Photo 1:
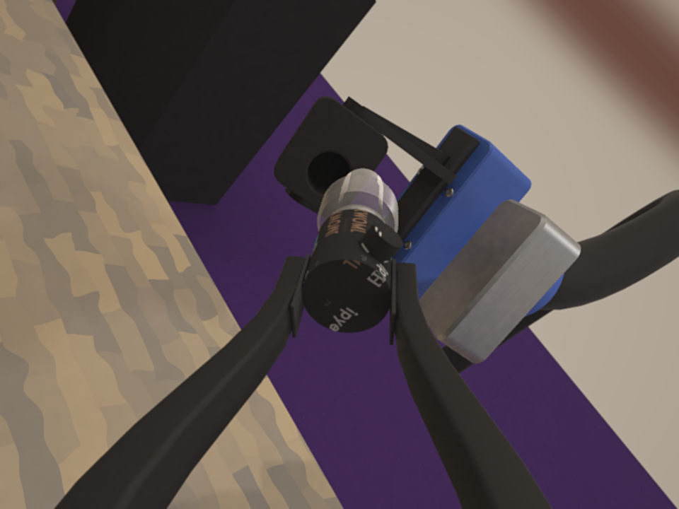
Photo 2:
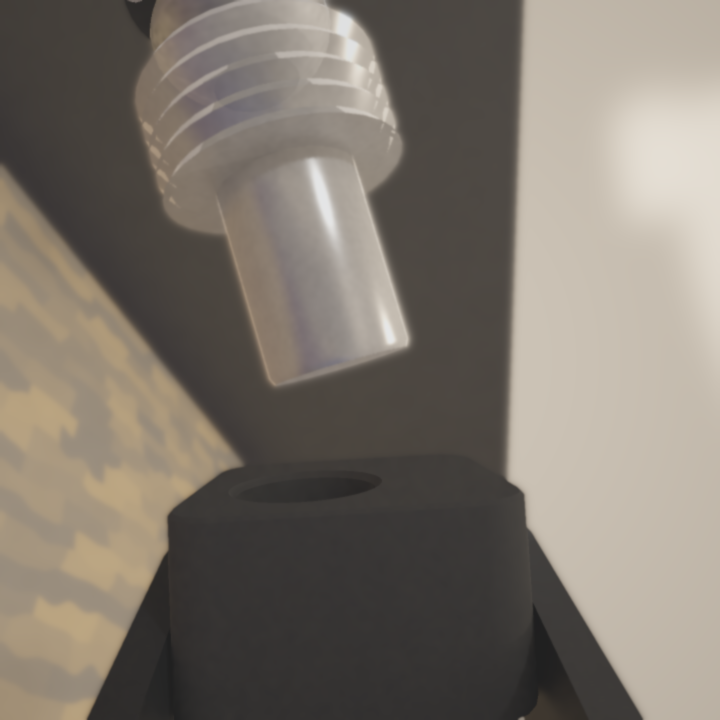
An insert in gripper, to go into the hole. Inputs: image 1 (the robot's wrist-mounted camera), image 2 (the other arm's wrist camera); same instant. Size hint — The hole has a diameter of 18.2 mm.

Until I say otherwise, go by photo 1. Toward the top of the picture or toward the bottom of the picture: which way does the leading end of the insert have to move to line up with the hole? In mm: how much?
Up, 2.5 mm
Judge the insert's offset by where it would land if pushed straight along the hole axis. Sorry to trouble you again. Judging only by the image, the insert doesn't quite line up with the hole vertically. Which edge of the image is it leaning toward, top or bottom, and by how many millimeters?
Bottom, 2.5 mm
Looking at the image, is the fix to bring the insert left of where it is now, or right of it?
The fix is to bring it left.
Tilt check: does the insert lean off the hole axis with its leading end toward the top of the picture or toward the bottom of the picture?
Up
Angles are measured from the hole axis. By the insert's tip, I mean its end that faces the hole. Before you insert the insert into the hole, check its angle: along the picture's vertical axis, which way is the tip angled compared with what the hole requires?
Up
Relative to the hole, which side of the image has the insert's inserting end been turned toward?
Right
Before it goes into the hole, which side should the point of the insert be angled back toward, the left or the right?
It should be angled back toward the left.
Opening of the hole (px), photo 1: (329, 174)
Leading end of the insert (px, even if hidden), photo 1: (362, 187)
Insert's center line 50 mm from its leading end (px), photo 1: (353, 251)
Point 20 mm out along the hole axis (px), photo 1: (330, 184)
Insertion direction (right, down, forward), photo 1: [-0.05, -0.34, 0.94]
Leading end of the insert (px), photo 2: (341, 366)
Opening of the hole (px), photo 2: (306, 484)
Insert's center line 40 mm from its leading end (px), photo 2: (241, 30)
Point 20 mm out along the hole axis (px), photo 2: (299, 333)
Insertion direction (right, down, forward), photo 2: [0.05, 1.00, -0.04]
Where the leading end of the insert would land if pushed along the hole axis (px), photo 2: (348, 503)
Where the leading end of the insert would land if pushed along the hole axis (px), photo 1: (359, 179)
